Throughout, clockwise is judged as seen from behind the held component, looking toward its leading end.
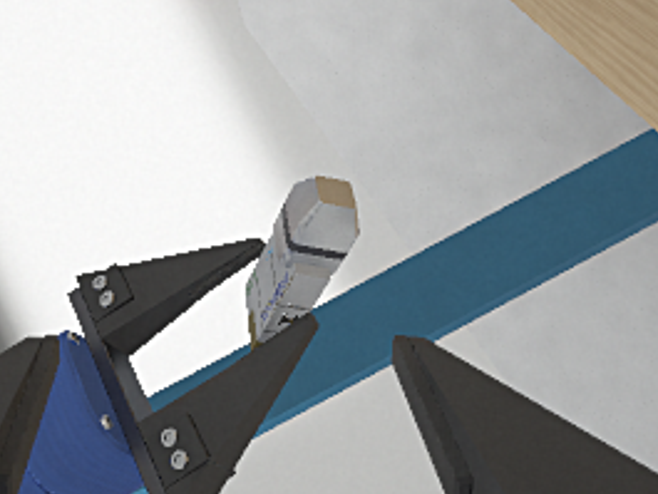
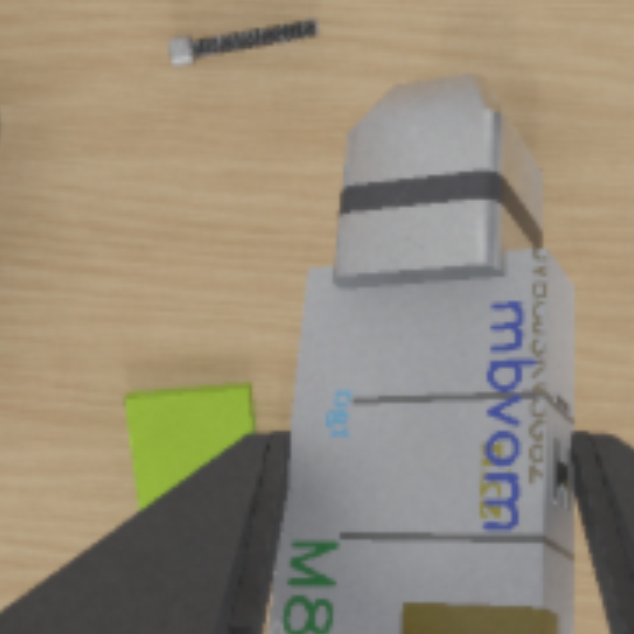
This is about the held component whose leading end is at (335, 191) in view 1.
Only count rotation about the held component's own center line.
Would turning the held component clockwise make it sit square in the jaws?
yes
